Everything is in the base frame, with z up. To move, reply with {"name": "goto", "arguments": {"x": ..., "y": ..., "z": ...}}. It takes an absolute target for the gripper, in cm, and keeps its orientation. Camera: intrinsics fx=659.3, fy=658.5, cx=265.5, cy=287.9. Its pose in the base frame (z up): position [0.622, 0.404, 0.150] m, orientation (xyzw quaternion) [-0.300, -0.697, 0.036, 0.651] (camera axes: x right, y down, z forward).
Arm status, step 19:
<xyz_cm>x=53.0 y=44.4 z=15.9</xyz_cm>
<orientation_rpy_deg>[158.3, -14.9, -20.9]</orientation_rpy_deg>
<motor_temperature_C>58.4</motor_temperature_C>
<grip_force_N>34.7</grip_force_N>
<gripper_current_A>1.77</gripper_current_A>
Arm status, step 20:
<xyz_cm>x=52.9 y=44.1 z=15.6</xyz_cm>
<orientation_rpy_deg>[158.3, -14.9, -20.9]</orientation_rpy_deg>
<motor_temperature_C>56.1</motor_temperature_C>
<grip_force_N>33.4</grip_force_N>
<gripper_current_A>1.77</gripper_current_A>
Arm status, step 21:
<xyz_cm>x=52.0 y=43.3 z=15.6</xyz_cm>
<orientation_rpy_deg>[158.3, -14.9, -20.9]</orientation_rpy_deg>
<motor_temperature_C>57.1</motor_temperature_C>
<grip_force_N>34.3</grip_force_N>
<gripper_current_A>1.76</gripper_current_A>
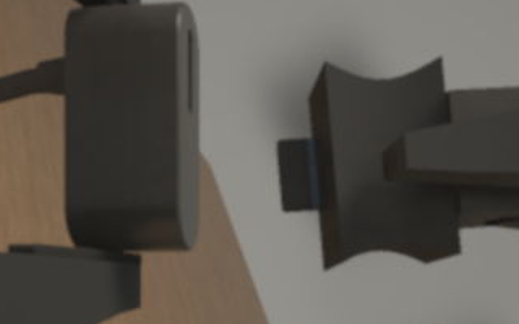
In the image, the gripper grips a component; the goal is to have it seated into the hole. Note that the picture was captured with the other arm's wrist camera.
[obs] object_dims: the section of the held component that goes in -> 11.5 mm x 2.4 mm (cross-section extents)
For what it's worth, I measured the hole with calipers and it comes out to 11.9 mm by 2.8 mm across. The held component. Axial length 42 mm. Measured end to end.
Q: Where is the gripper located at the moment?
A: x=52.0 y=43.3 z=15.6
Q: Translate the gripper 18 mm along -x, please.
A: {"name": "goto", "arguments": {"x": 50.2, "y": 43.3, "z": 15.6}}
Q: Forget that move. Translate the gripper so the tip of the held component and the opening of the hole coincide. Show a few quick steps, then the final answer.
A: Now at x=52.0 y=43.3 z=15.6
Move by x=0.3 y=-2.0 z=-0.4
x: 52.0 + 0.3 = 52.3
y: 43.3 - 2.0 = 41.3
z: 15.6 - 0.4 = 15.2
Answer: {"name": "goto", "arguments": {"x": 52.3, "y": 41.3, "z": 15.2}}
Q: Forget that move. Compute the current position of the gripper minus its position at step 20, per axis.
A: x=-0.9 y=-0.8 z=0.0
